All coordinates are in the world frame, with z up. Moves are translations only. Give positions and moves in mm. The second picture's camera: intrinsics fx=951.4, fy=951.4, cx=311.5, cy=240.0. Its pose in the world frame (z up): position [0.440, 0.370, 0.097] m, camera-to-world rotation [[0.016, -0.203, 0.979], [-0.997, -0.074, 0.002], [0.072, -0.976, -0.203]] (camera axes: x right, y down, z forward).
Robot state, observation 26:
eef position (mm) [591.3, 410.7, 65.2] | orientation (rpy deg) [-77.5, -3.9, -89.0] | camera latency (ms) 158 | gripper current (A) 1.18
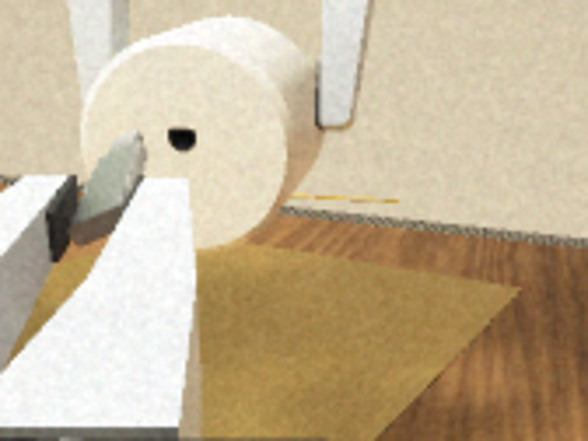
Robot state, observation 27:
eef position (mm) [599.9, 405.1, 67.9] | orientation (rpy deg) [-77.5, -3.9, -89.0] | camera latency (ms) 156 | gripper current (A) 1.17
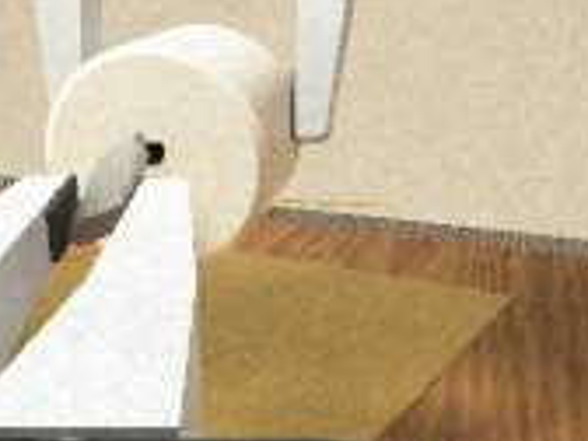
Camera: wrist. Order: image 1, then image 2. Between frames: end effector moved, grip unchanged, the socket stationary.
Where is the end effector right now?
[599.9, 405.1, 67.9]
